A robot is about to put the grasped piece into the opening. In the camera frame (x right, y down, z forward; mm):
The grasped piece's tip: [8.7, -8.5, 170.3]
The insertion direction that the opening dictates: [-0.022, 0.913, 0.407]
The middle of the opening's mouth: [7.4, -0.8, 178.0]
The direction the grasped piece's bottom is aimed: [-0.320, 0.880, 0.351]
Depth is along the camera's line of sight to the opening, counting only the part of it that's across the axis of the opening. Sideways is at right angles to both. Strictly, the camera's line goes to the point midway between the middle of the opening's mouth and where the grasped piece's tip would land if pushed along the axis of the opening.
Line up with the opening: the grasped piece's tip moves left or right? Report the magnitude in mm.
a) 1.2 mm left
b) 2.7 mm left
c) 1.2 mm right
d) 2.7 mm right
a
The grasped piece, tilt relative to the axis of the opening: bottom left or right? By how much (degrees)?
left, 17°
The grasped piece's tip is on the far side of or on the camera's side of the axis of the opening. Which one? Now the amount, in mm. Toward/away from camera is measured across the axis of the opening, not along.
camera's side, 3.8 mm
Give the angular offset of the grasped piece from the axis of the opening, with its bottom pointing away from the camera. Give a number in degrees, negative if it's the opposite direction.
-3
